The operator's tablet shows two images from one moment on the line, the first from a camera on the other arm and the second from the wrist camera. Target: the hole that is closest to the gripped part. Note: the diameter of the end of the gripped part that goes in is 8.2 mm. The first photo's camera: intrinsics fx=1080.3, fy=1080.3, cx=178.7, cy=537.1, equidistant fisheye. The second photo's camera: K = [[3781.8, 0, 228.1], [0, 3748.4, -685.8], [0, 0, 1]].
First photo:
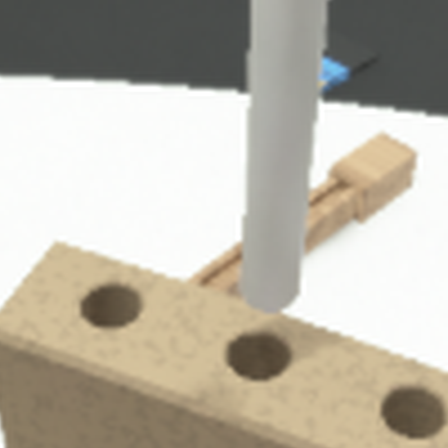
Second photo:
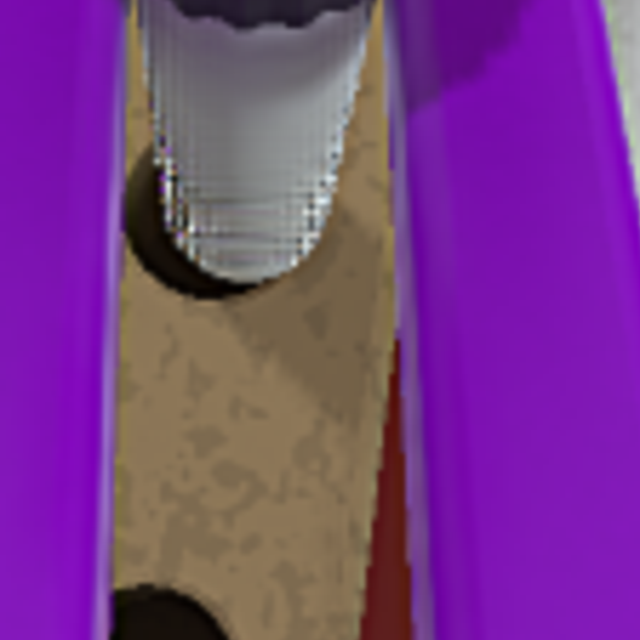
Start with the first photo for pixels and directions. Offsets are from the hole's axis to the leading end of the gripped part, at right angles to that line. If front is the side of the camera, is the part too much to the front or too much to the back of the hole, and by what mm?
Too much to the back, 1.7 mm.

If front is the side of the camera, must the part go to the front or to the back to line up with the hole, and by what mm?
To the front, 1.7 mm.

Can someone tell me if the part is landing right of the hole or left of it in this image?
It's landing right of it.

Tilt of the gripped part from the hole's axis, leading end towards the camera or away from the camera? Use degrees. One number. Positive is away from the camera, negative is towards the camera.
0
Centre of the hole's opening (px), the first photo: (257, 354)
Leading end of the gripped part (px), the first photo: (269, 294)
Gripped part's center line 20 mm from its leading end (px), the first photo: (277, 180)
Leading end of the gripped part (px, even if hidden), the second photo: (246, 198)
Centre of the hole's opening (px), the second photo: (210, 208)
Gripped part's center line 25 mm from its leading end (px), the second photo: (248, 134)
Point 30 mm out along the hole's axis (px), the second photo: (207, 135)
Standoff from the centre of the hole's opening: 10.6 mm
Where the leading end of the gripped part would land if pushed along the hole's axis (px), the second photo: (245, 221)
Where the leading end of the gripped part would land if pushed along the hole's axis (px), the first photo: (265, 346)
